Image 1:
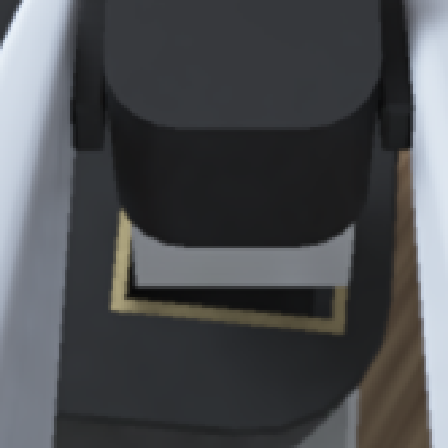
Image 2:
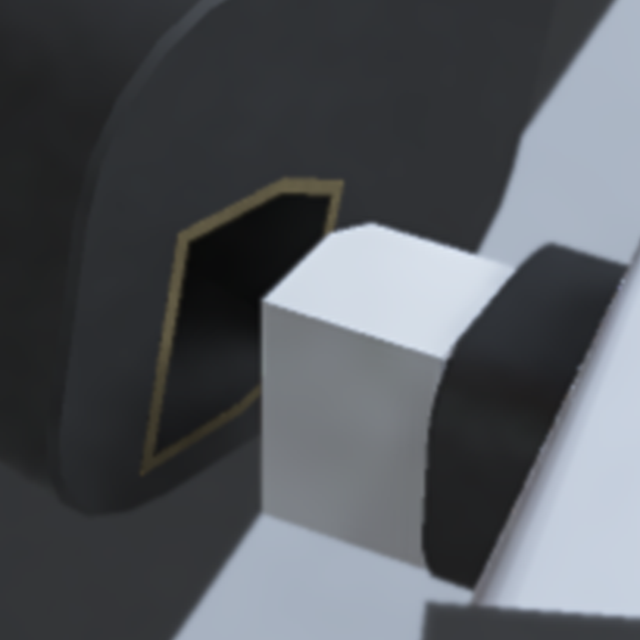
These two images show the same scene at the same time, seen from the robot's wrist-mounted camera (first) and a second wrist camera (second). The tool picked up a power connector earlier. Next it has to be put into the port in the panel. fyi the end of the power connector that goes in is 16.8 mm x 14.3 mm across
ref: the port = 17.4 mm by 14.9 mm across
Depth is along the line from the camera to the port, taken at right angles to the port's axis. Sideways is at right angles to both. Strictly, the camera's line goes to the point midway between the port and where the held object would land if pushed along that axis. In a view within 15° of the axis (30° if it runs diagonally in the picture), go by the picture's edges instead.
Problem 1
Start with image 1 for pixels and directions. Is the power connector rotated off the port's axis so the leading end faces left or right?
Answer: right

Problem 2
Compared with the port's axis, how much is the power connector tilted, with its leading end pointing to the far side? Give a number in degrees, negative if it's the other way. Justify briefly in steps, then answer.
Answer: Leading end at x=242, y=205
30 mm back along its center line: x=242, y=16
If it were straight, that would be at x=292, y=93
The difference has a component of 52.9 px to the far side
At about 13.58 px/mm, that's 52.9 / 13.58 = 3.9 mm
Its back end leans asin(3.9 / 30) = 7° that way, so its leading end points to the near side
So: -7

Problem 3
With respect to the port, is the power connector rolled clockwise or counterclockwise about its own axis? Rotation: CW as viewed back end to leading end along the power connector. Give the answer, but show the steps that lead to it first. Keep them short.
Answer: Across its leading end, its midline runs from x=139, y=205 to x=345, y=205
Matched to the port, that would run from x=139, y=199 to x=345, y=211
So it's rolled about 4° counterclockwise
So: counterclockwise
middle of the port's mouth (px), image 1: x=235, y=221
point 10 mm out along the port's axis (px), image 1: x=249, y=190
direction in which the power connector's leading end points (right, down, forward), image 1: [0.00, 0.57, 0.82]
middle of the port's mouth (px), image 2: x=246, y=308
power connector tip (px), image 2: x=314, y=350
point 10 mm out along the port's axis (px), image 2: x=364, y=380
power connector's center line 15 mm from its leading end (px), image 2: x=524, y=419
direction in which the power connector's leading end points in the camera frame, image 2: [-0.93, -0.28, 0.26]
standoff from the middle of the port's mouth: 5.9 mm
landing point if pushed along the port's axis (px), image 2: x=244, y=307
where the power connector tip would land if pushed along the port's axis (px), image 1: x=234, y=223
